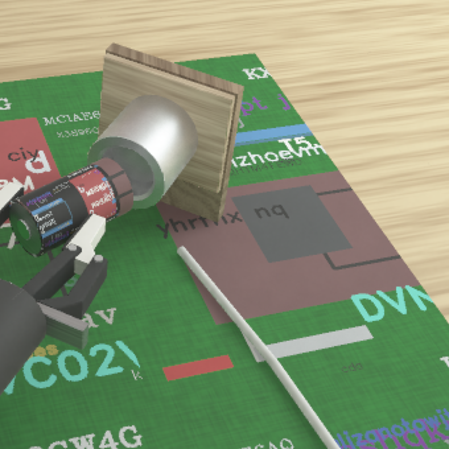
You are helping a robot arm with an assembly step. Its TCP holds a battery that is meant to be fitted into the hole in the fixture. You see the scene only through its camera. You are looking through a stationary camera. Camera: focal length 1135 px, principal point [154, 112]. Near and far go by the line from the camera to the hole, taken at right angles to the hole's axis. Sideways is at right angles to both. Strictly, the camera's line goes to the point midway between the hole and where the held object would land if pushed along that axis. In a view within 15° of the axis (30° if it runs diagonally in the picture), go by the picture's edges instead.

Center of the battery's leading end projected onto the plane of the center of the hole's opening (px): [125, 172]
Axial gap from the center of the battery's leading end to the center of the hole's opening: 1.30 cm

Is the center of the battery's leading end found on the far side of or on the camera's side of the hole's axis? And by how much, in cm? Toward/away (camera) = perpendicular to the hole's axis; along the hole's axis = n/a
Camera's side, 0.11 cm
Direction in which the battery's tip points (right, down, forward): [0.77, -0.35, 0.53]
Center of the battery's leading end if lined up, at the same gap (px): [114, 186]
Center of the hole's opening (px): [125, 173]
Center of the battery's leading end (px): [115, 184]
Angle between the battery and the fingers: 25°
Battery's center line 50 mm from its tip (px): [42, 220]

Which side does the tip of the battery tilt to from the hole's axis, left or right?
Right

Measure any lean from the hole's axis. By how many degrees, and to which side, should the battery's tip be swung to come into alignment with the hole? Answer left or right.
22 degrees, left
